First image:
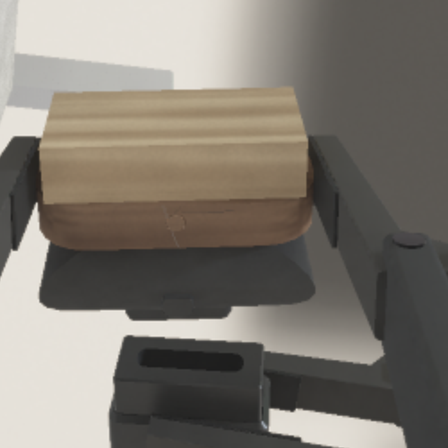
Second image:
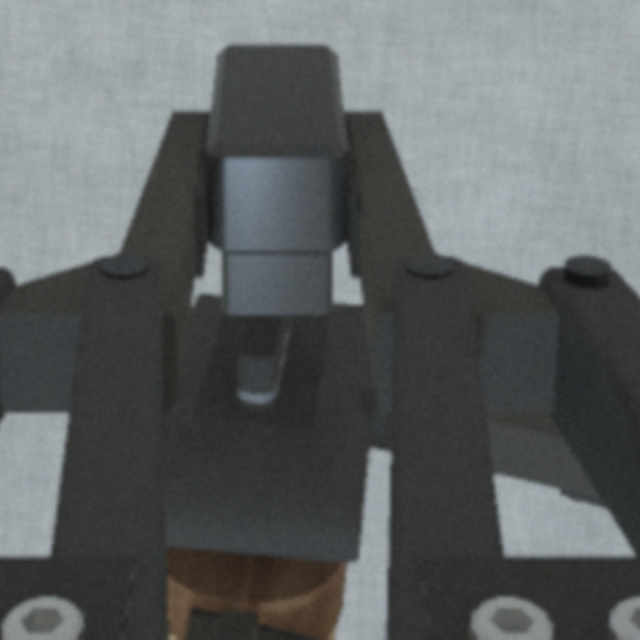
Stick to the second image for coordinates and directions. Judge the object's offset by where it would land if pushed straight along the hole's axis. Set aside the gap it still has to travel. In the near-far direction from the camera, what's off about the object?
It's too far from the camera.
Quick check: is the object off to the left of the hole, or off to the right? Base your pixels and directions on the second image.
It's off to the left.
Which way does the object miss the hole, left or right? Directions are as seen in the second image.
left
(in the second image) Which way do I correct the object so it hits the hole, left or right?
right
